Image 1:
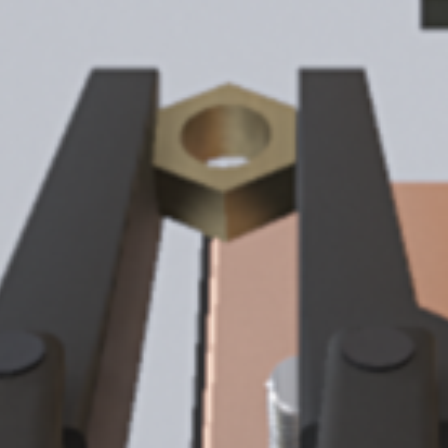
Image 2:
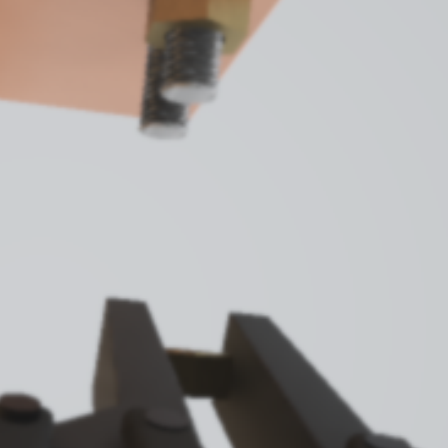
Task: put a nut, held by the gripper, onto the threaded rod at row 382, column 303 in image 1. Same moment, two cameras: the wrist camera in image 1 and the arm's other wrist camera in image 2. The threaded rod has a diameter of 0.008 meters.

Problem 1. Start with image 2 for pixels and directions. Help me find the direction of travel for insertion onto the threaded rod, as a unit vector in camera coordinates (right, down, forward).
[0.11, -0.99, 0.07]

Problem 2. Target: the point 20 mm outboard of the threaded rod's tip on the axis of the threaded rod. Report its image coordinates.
[149, 259]

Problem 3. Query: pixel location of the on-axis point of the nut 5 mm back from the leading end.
[183, 382]

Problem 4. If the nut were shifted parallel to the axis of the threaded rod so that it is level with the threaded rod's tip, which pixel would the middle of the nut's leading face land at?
[207, 137]

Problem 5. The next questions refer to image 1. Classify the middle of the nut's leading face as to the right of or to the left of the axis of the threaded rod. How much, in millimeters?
7.0 mm left

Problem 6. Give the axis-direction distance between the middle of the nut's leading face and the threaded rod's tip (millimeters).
33.3

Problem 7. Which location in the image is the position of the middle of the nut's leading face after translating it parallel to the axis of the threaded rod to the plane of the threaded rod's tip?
[239, 389]

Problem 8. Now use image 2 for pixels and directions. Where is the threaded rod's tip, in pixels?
[162, 133]

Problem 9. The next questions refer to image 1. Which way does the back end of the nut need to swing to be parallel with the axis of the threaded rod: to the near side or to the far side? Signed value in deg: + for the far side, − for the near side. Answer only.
-5.2

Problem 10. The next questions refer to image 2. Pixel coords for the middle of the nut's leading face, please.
[186, 349]

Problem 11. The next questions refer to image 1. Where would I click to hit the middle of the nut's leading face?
[229, 188]

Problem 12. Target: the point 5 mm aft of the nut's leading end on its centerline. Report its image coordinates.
[226, 149]

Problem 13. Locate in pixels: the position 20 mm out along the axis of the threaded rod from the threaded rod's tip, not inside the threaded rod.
[303, 269]

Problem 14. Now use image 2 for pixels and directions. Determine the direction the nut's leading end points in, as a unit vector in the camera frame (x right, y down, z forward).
[0.10, -0.99, -0.02]
